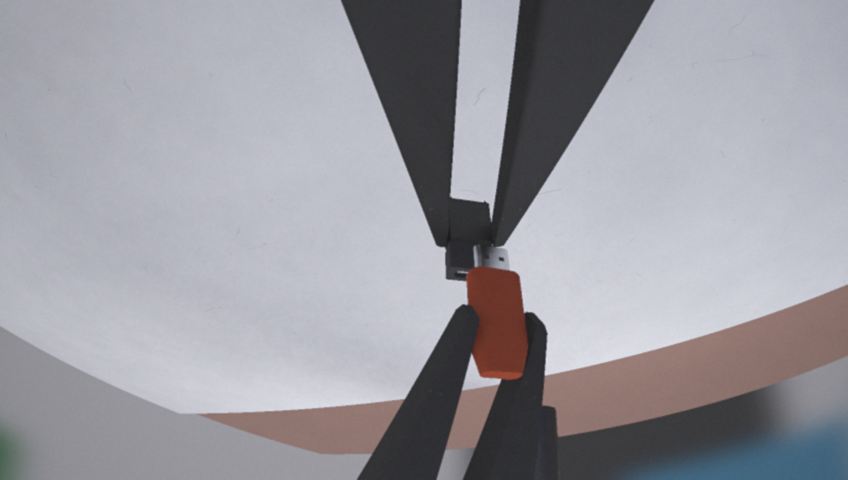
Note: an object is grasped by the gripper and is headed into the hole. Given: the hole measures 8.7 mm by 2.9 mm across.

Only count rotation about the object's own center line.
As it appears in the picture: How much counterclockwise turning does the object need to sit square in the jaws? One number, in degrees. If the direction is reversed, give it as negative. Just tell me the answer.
0
